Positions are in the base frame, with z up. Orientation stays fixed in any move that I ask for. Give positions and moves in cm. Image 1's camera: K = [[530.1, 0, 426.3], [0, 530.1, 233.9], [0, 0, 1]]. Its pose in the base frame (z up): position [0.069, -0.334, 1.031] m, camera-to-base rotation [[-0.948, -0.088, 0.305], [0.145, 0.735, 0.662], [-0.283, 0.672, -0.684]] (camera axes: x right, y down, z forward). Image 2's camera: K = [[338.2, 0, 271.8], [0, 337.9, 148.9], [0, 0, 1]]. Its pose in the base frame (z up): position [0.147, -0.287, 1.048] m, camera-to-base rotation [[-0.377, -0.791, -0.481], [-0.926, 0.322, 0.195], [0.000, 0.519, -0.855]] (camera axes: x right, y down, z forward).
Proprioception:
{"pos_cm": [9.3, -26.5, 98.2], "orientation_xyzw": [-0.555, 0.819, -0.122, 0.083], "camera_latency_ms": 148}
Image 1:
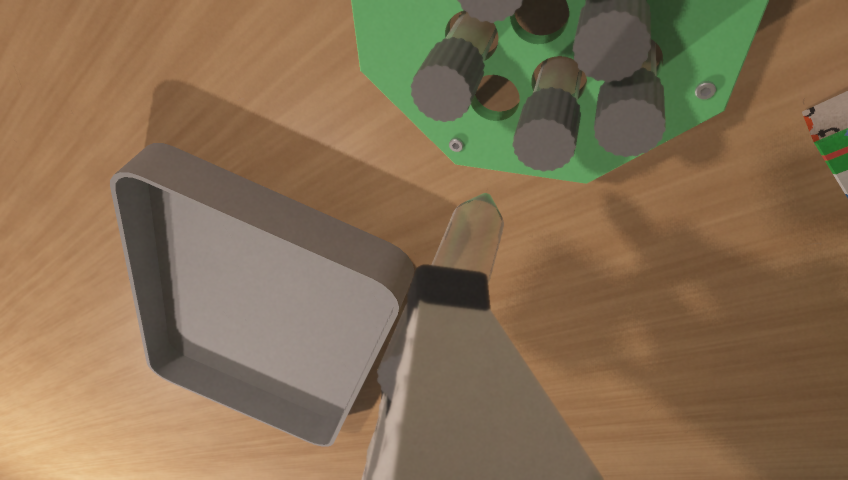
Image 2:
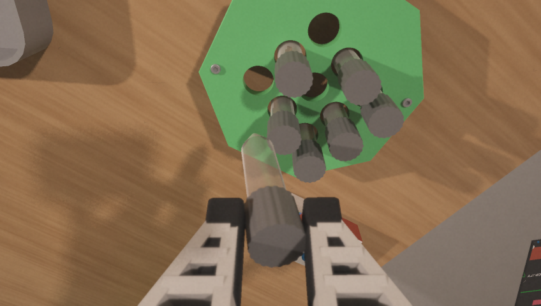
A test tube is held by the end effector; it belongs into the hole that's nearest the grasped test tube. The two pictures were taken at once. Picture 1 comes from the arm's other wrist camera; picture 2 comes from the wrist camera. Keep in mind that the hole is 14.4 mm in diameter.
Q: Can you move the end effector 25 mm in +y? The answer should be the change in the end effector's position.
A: [0.0, 2.5, 0.0]

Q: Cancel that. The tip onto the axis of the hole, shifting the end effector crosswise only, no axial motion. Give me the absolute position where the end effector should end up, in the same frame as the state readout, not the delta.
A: [9.9, -26.8, 98.2]
